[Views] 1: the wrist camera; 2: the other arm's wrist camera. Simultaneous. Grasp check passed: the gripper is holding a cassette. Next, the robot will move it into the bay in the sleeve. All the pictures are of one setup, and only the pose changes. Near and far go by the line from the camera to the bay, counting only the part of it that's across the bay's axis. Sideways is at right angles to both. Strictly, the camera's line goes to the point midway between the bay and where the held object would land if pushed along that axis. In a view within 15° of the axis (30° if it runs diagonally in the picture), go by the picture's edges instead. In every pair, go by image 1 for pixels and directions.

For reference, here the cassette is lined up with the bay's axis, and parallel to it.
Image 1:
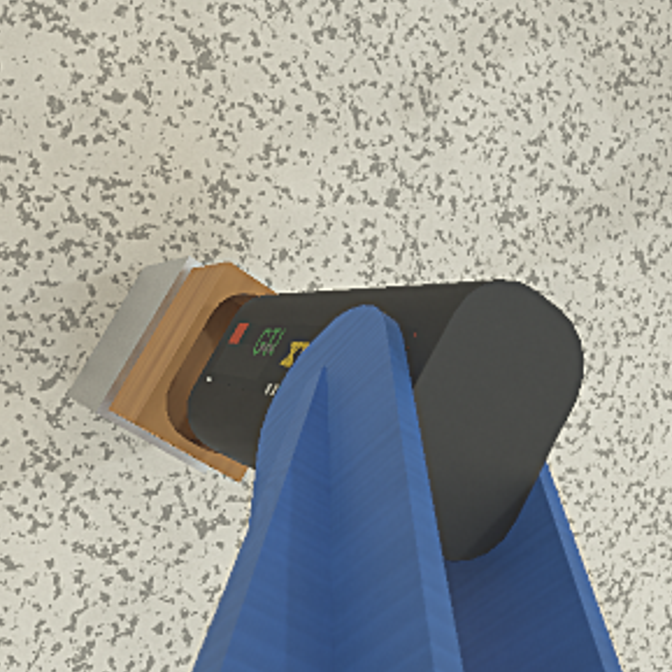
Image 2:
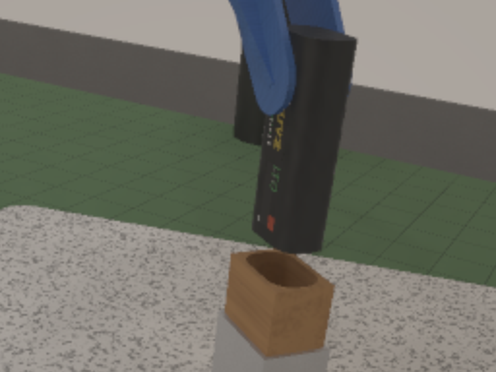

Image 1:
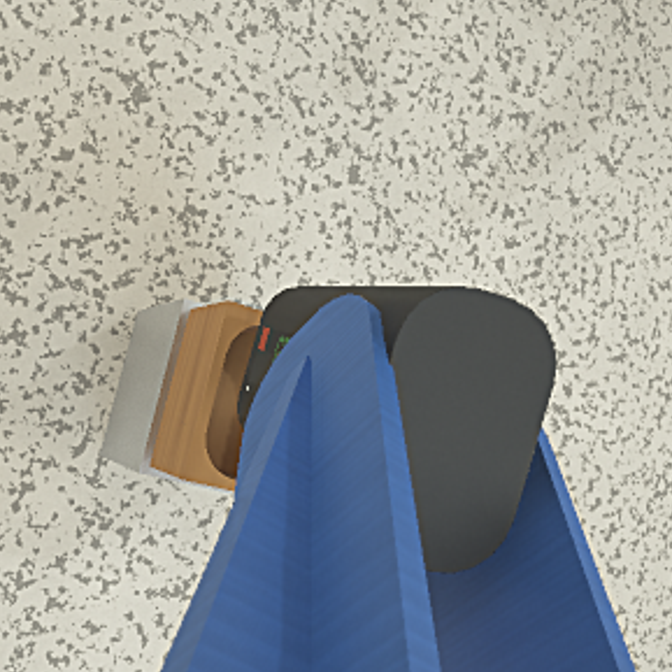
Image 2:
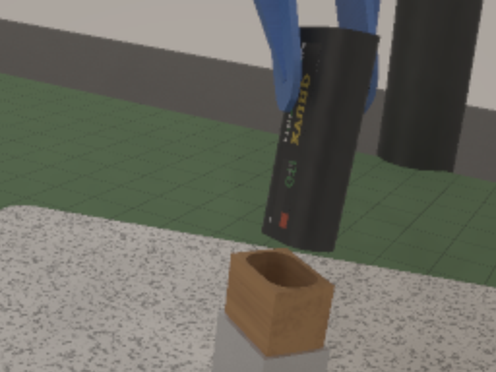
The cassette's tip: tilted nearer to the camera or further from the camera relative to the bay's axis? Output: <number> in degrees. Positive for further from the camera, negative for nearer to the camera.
9.7
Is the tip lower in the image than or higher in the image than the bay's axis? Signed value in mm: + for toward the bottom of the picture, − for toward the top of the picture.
-6.5
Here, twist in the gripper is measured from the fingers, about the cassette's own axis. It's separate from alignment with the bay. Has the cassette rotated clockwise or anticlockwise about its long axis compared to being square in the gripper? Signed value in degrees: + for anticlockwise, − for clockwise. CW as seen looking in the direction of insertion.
16.0
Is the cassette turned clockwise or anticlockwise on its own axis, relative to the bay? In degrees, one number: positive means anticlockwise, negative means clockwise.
0.1
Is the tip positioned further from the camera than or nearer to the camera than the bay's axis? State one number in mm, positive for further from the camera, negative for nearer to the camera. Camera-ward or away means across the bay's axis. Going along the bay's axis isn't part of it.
1.1
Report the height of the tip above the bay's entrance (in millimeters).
13.3

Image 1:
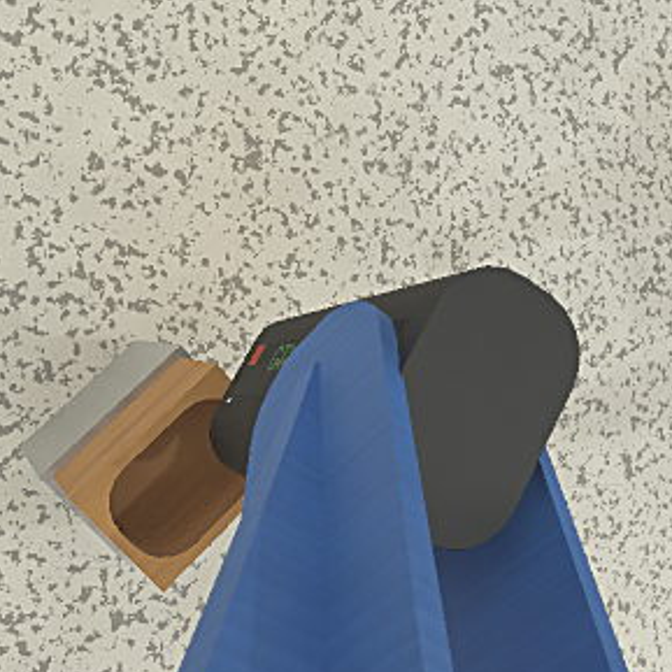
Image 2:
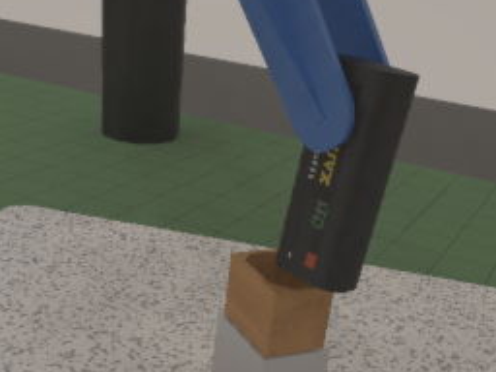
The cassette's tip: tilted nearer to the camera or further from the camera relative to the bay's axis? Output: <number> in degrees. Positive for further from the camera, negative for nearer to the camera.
5.7
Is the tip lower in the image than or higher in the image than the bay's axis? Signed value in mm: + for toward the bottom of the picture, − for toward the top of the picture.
-18.0
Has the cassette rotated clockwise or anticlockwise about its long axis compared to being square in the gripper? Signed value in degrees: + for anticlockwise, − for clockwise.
-0.1
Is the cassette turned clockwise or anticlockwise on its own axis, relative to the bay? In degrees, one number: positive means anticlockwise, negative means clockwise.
16.7
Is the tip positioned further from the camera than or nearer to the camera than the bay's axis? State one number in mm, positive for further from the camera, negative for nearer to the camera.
7.3
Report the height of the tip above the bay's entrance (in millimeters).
6.8
